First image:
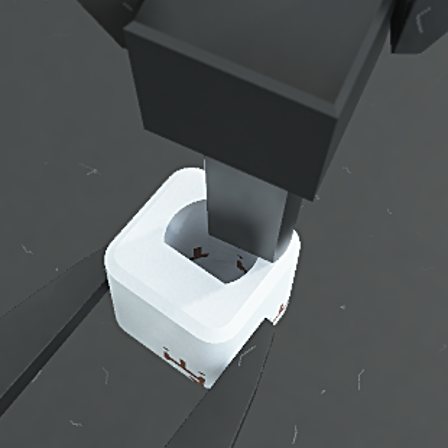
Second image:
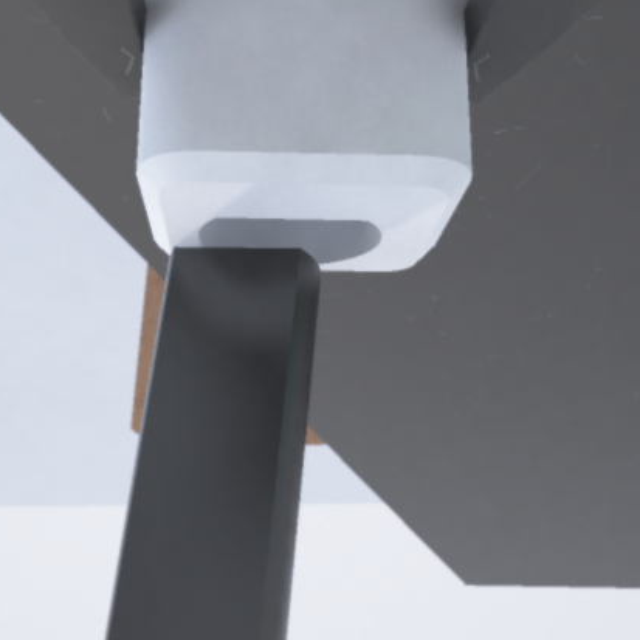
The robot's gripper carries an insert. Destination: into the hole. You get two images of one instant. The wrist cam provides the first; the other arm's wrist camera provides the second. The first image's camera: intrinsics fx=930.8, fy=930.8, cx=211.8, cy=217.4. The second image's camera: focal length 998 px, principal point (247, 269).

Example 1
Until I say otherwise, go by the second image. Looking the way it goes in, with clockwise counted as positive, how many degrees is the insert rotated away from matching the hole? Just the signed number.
-12
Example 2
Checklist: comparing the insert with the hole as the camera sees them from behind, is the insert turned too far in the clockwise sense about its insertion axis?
No
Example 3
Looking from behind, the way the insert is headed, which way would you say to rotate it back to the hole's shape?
Clockwise.
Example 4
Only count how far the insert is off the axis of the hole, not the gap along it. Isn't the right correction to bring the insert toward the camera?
Yes
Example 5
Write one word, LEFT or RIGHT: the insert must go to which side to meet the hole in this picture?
RIGHT
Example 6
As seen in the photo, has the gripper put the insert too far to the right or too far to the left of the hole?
It has put it too far to the left.
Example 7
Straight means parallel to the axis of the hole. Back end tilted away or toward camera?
toward
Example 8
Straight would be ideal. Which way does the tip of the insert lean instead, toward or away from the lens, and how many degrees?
Away from the lens, 10°
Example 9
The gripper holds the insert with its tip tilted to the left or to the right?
The tip is tilted to the right.
